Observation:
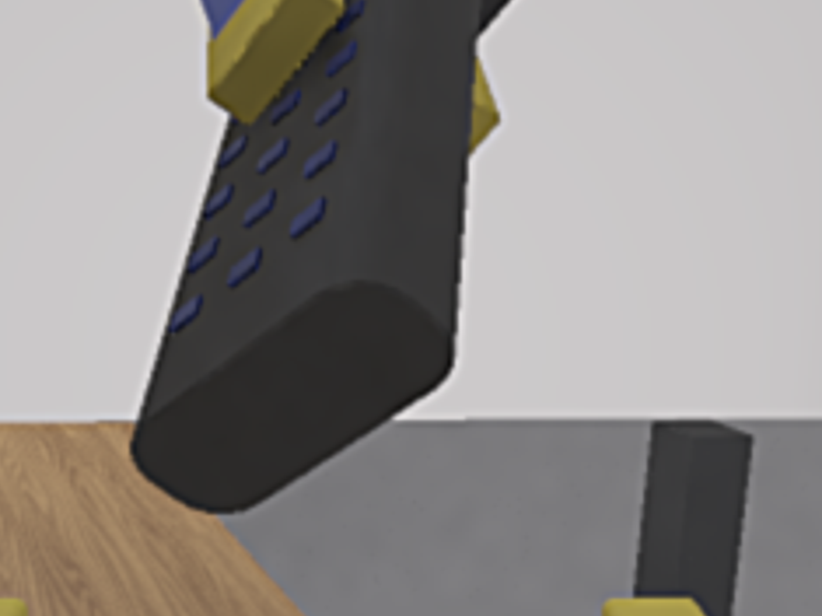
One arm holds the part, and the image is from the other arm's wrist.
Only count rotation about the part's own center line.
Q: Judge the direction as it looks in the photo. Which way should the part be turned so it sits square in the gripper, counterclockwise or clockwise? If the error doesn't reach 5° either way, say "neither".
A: Counterclockwise

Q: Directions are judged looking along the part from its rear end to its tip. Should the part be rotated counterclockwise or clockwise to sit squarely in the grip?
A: Clockwise

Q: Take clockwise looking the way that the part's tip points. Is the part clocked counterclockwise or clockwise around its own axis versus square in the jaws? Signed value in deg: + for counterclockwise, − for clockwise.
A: 6.2
